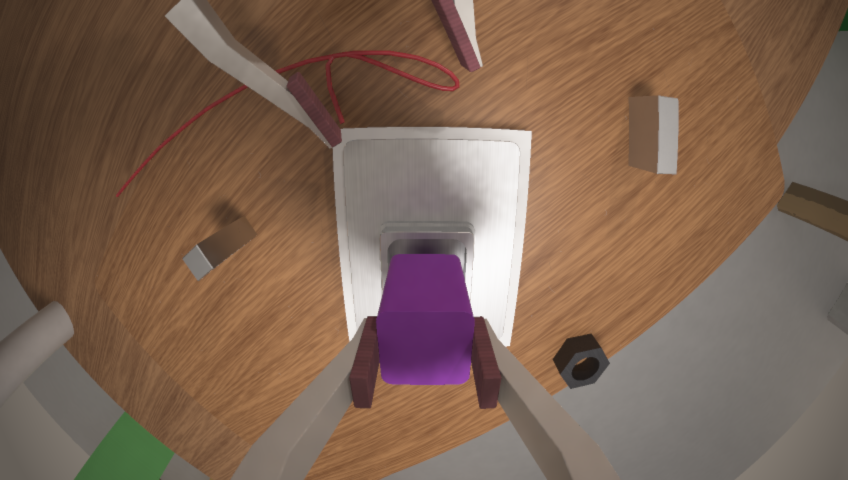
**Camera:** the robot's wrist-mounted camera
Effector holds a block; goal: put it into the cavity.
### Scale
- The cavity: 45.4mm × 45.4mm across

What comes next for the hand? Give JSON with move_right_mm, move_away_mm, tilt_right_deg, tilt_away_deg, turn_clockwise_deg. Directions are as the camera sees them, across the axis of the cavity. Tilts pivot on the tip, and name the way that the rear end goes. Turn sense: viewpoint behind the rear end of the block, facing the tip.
{"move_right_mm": 0.9, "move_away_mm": -0.5, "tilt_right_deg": 0, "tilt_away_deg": 0, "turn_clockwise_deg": 0}

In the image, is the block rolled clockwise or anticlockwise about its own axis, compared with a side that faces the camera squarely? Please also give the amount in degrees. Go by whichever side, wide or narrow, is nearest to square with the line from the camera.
0 degrees

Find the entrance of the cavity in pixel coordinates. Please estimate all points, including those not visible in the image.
(426, 275)

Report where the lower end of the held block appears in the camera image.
(425, 285)

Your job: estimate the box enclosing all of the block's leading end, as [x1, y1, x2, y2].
[390, 253, 460, 314]

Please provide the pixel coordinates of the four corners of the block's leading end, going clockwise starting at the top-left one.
(390, 253), (460, 254), (457, 314), (392, 314)

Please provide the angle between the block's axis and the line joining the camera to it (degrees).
27

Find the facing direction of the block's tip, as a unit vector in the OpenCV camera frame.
[-0.01, -0.34, 0.94]

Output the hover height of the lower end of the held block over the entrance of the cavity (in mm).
12

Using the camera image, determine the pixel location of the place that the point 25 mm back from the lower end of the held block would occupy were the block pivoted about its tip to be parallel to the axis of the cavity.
(425, 308)

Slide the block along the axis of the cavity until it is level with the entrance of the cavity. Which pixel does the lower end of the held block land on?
(425, 276)
